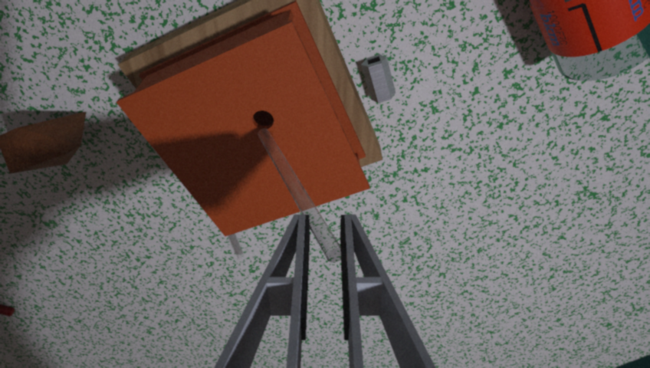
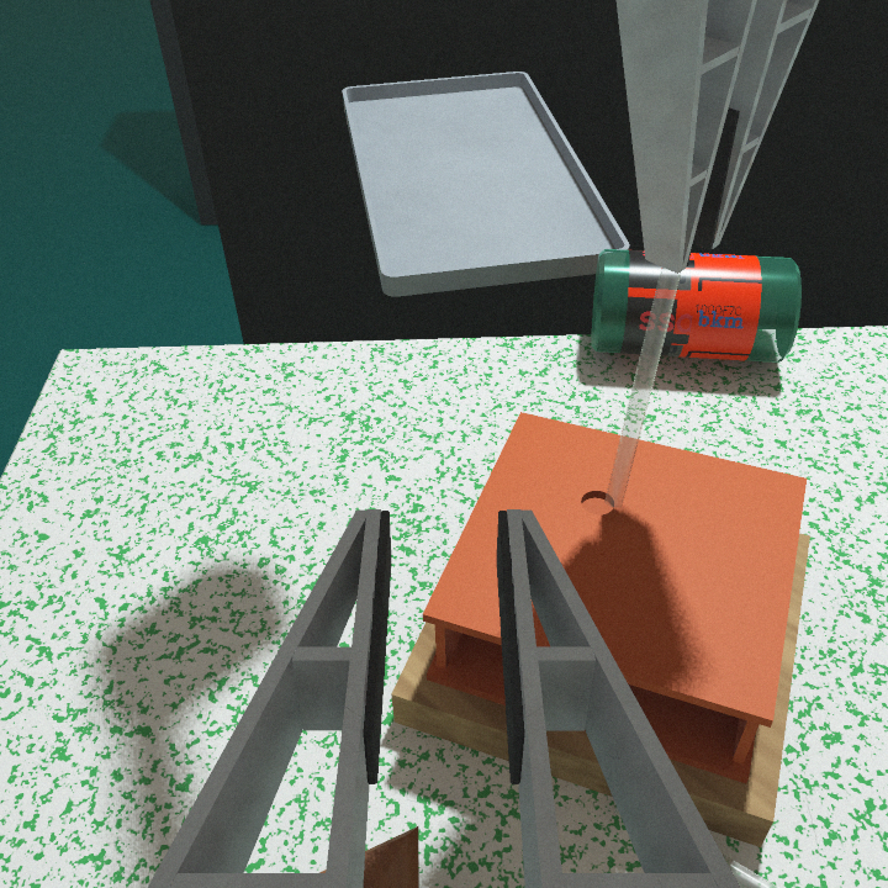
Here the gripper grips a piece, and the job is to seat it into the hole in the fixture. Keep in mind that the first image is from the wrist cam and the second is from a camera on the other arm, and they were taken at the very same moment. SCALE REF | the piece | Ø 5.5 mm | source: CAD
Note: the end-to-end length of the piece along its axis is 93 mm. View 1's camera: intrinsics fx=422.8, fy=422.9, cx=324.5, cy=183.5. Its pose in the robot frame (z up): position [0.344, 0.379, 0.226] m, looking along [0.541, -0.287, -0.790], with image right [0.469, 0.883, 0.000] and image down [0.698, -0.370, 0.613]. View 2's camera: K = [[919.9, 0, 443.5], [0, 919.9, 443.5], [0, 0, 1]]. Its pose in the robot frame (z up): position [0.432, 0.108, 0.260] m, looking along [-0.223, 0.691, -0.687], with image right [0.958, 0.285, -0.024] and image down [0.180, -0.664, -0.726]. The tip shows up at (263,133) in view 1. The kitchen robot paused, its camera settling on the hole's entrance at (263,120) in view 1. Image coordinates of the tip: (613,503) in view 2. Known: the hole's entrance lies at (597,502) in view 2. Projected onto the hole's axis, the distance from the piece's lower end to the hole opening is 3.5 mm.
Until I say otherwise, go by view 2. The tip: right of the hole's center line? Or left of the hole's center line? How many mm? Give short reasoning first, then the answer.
Tip at (613,503), hole at (597,502)
Gap along the axis ≈ 3.5 mm
Pushed straight in, it lands at (612,511)
Its miss has a component of 15.7 px right
Scale that way ≈ 3.3 px/mm
Offset = 15.7 / 3.3 = 4.8 mm
Final answer: right, 4.8 mm
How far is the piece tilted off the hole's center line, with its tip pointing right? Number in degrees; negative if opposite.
-5
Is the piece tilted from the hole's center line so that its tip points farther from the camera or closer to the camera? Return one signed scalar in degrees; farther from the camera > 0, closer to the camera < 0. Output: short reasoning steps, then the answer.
If it were straight, the piece would be seen about 44° from end-on
It's seen about 64° from end-on
Its tail end leans 64 - 44 = 20° farther from the camera, so its tip points closer to the camera
Final answer: -20
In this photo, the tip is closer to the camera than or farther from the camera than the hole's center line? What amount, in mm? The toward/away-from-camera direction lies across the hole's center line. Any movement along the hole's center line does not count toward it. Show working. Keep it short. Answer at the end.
View 2: tip at (613,503), hole at (597,502)
View 1: tip at (263,133), hole at (263,120)
Let g be the gap along the axis, d the offset away from view 2's camera, and s the offset to the right in view 2
s ≈ 4.8 mm
In view 2 it looks 0.4 mm out along the axis: 0.69 g + 0.73 d - 0.01 s = 0.4
In view 1 it looks 6.2 mm out along the axis: 0.5 g - 0.64 d + 0.58 s = 6.2
Solving: g = 3.4 mm, d = -2.6 mm
Final answer: closer, 2.6 mm
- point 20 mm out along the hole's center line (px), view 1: (257,142)
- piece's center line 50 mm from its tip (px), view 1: (293,185)
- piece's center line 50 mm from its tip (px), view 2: (652,348)
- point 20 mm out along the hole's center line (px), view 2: (603,456)
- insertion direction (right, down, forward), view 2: [0.02, 0.73, 0.69]
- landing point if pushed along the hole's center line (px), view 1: (264,130)
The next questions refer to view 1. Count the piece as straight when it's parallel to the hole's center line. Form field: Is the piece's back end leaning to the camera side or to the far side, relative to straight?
The back end leans 12° to the camera side.
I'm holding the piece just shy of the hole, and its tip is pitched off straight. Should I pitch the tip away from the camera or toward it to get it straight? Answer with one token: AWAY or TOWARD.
TOWARD
